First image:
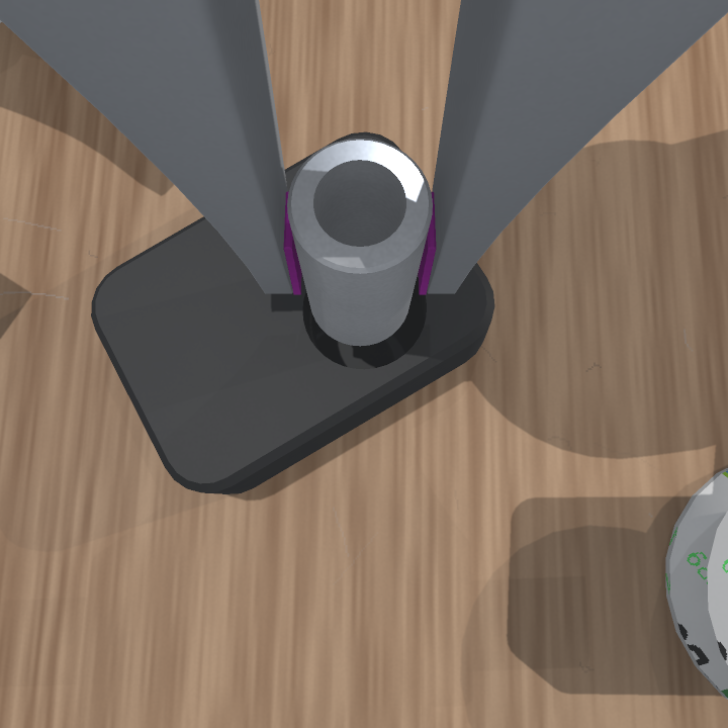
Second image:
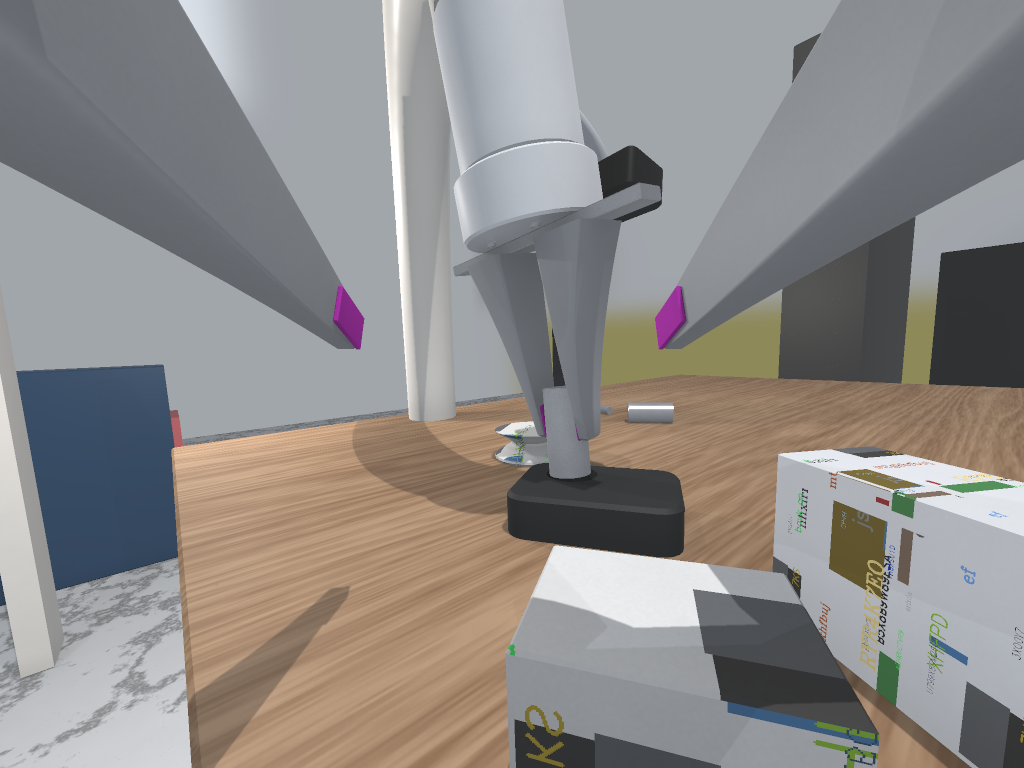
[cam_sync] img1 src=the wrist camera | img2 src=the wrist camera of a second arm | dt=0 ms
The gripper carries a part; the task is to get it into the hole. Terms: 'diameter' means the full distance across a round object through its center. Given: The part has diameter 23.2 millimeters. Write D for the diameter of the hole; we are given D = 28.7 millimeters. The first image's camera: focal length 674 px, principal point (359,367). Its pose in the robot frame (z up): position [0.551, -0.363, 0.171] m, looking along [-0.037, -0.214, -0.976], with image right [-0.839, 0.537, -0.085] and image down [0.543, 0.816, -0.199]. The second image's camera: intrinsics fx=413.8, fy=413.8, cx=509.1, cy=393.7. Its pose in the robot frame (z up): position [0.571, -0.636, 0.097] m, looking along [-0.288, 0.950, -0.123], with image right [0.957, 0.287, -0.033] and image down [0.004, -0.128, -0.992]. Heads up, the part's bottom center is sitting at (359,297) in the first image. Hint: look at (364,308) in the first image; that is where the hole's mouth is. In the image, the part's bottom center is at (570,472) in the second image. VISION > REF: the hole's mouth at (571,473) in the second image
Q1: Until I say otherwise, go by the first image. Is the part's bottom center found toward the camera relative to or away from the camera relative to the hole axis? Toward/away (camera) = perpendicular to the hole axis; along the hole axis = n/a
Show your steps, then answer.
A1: The first image: bottom at (359,297), hole at (364,308)
The second image: bottom at (570,472), hole at (571,473)
Let g be the gap along the axis, d the offset away from the first image's camera, and s the offset to the right in the first image
s ≈ -0.2 mm
In the first image it looks 2.7 mm out along the axis: 0.3 g + 0.96 d = 2.7
In the second image it looks 0.3 mm out along the axis: 0.95 g - 0.28 d + 0.14 s = 0.3
Solving: g = 1.1 mm, d = 2.5 mm
Answer: away
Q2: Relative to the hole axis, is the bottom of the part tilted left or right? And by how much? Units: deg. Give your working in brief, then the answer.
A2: Bottom at (359,297)
30 mm back along its center line: (359,247)
If it were straight, that would be at (346,248)
The difference has a component of 13.4 px right
At about 5.38 px/mm, that's 13.4 / 5.38 = 2.5 mm
Its top leans asin(2.5 / 30) = 5° that way, so its bottom points left
Answer: left, 5°
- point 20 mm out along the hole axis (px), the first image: (356,279)
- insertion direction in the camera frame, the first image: [0.09, 0.20, 0.98]
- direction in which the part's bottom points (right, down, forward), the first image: [0.00, 0.20, 0.98]
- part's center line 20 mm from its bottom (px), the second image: (567,438)
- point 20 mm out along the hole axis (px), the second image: (571,439)
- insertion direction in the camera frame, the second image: [0.03, 0.99, 0.12]
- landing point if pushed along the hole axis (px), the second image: (570,474)
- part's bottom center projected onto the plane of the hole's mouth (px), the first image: (360,298)
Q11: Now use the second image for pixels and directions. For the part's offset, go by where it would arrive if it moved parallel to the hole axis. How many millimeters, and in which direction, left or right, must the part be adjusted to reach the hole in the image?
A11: 0.9 mm, right
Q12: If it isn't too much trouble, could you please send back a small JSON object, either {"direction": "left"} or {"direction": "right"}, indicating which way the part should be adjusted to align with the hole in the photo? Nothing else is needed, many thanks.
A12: {"direction": "right"}
